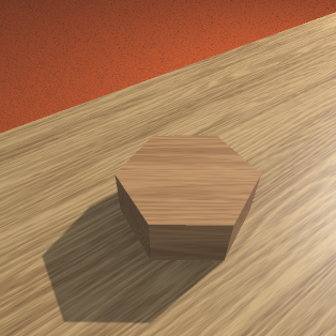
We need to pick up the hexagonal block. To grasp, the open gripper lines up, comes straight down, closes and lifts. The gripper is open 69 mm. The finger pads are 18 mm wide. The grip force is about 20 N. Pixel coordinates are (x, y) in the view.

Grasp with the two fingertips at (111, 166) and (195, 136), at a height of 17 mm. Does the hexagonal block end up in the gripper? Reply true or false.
false
